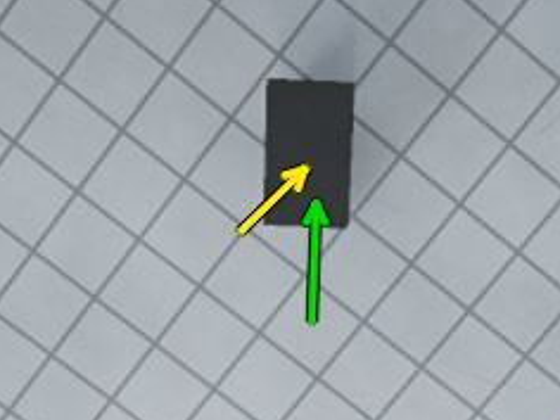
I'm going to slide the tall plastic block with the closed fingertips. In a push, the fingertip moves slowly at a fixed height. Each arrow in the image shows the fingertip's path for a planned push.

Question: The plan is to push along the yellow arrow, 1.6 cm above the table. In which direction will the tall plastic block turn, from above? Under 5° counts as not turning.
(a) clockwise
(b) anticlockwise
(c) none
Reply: b
